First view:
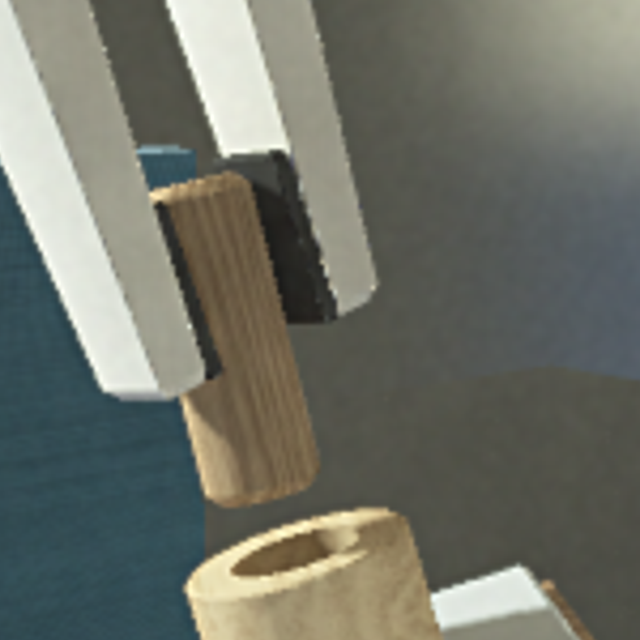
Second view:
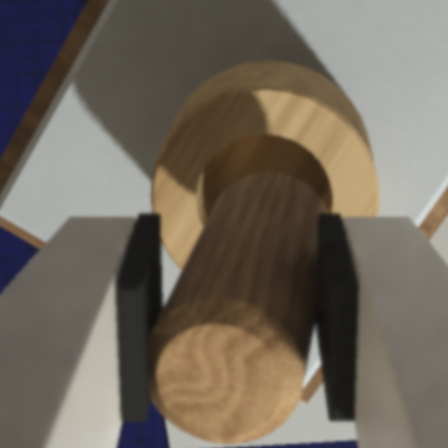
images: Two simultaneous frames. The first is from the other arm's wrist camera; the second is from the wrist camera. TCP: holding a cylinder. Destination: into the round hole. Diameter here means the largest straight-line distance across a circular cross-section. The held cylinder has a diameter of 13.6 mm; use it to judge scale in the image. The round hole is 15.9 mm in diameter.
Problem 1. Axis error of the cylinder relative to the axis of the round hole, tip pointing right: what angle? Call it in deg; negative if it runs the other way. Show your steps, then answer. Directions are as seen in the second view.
Tip at (272, 226)
30 mm back along its center line: (231, 345)
If it were straight, that would be at (263, 333)
The difference has a component of 30.9 px left
At about 11.54 px/mm, that's 30.9 / 11.54 = 2.7 mm
Its tail end leans asin(2.7 / 30) = 5° that way, so its tip points right
So: 5
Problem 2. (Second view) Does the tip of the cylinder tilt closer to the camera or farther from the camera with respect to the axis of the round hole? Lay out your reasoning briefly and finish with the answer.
If it were straight, the cylinder would be seen about 18° from end-on
It's seen about 21° from end-on
Its tail end leans 21 - 18 = 3° farther from the camera, so its tip points closer to the camera
So: Closer
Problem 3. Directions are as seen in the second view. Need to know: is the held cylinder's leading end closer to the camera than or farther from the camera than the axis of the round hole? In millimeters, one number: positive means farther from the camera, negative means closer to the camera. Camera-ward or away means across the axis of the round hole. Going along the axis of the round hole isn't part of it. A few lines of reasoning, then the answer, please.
The second view: tip at (272, 226), round hole at (264, 201)
The first view: tip at (266, 494), round hole at (296, 551)
Let g be the gap along the axis, d the offset away from the second view's camera, and s the offset to the right in the second view
s ≈ 1.2 mm
In the second view it looks 2.7 mm out along the axis: 0.29 g + 0.96 d - 0.01 s = 2.7
In the first view it looks 7.2 mm out along the axis: 0.97 g + 0.22 d - 0.11 s = 7.2
Solving: g = 7.4 mm, d = 0.6 mm
So: 0.6
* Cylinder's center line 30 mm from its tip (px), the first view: (203, 241)
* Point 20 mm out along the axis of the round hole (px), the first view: (245, 388)
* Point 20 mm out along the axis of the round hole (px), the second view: (258, 258)
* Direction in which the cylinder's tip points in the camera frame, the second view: [0.14, -0.39, 0.91]
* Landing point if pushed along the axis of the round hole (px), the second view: (274, 206)
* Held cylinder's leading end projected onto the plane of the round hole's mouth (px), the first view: (285, 554)
